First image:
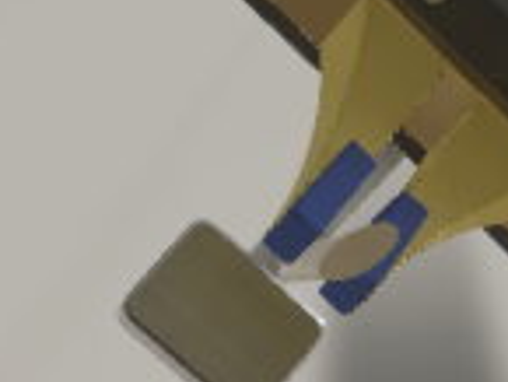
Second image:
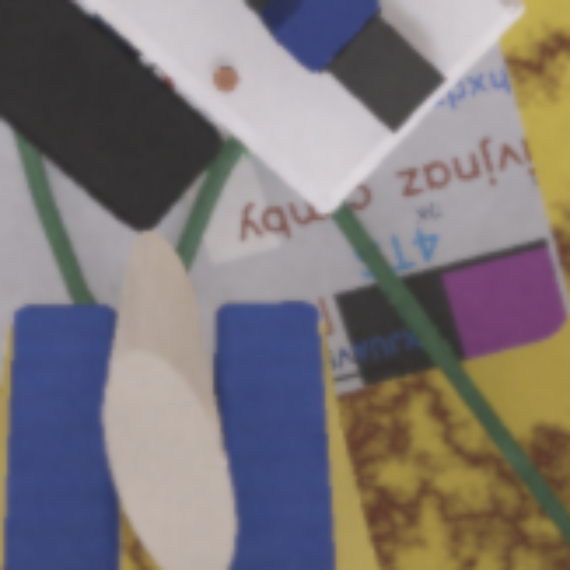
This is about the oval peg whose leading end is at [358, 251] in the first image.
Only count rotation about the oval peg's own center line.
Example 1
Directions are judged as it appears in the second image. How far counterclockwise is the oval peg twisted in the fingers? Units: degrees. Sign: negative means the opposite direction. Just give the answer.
17.0
